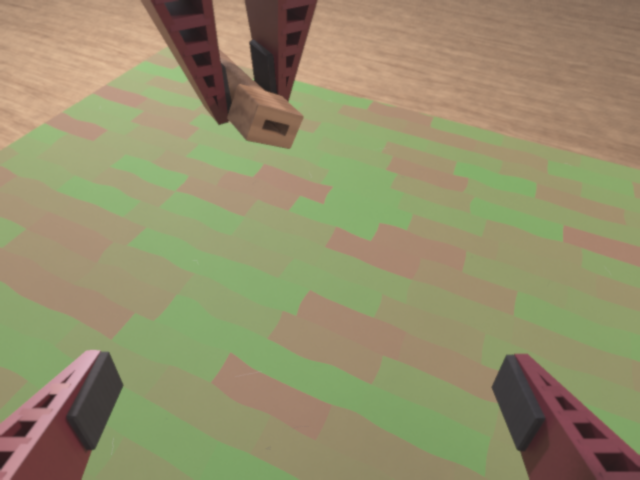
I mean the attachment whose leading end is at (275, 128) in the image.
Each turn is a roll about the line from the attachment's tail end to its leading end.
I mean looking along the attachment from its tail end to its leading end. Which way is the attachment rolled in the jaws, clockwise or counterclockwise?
Counterclockwise
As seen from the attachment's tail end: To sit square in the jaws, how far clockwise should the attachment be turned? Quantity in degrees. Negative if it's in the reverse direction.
29
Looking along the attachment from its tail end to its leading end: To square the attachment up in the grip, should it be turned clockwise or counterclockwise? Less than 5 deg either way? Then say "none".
Clockwise
